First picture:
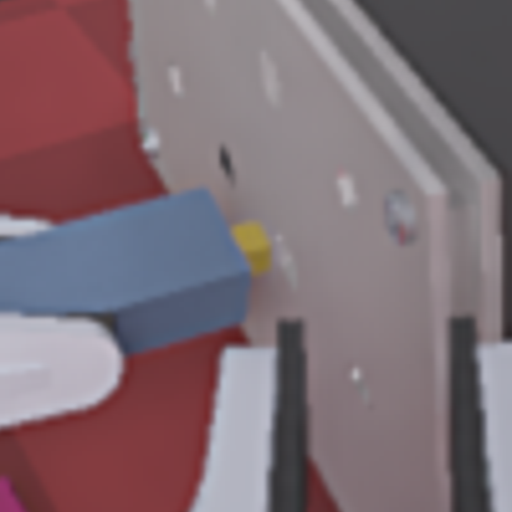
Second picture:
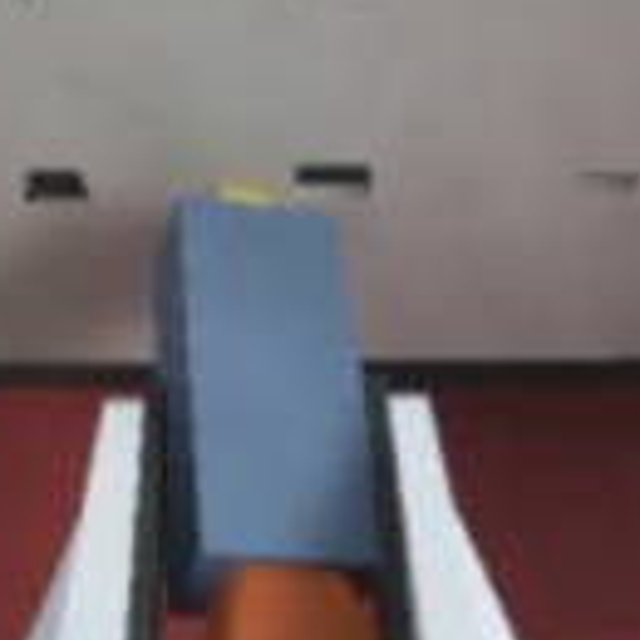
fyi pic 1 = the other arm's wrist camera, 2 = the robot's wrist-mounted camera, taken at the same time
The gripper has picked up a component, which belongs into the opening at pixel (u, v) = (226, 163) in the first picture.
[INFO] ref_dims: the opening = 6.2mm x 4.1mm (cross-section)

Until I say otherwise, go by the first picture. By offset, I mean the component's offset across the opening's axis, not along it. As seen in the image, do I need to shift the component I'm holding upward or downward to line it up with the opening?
upward
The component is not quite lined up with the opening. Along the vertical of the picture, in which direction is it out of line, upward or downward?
Downward
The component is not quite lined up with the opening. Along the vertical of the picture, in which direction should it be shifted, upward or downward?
Upward
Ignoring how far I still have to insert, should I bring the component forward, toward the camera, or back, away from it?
I should bring it back.
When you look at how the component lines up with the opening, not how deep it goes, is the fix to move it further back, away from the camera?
Yes
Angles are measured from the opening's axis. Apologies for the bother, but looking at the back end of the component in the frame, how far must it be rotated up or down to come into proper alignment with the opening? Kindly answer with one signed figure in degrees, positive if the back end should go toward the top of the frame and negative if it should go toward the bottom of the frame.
+2°
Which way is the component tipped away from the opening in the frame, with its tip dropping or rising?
rising
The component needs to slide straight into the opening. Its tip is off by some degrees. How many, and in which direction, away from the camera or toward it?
5 degrees, away from the camera.
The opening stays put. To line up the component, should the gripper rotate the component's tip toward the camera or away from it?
Rotate the tip 5° toward the camera.
